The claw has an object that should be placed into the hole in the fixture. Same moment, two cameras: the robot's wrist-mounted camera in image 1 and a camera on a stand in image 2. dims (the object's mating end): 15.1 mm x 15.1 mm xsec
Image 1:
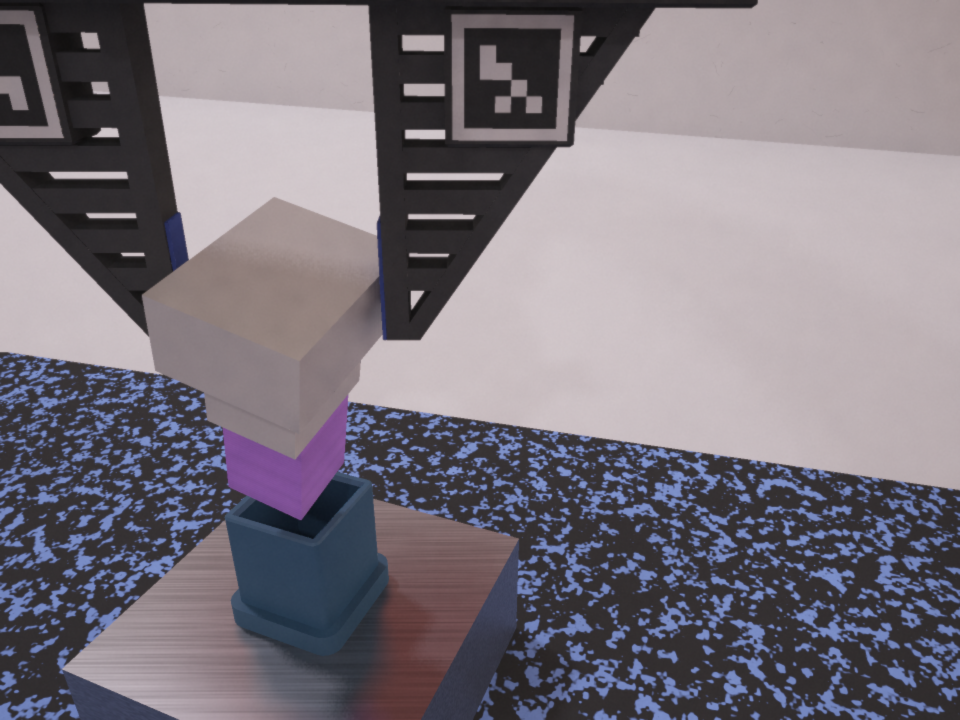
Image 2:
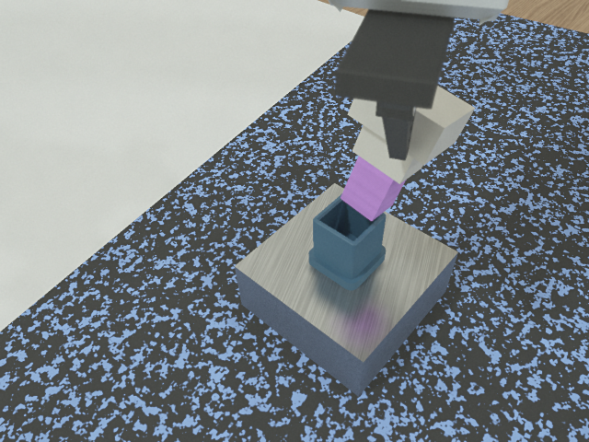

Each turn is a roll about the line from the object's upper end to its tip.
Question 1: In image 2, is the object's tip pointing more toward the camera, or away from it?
away

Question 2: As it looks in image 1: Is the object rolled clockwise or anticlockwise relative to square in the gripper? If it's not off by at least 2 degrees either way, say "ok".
clockwise
